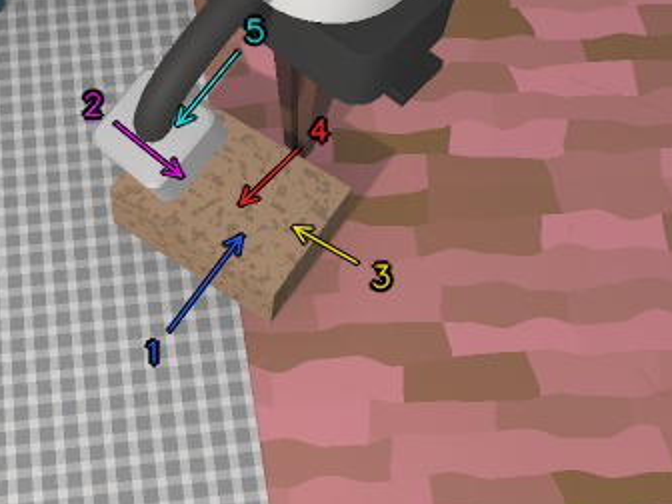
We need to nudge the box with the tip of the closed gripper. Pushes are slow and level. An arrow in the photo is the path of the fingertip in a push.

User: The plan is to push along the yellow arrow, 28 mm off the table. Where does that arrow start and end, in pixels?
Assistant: From (357, 262) to (294, 227)

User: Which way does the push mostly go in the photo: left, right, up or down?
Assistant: left

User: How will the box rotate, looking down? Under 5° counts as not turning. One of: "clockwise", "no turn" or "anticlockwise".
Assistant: no turn
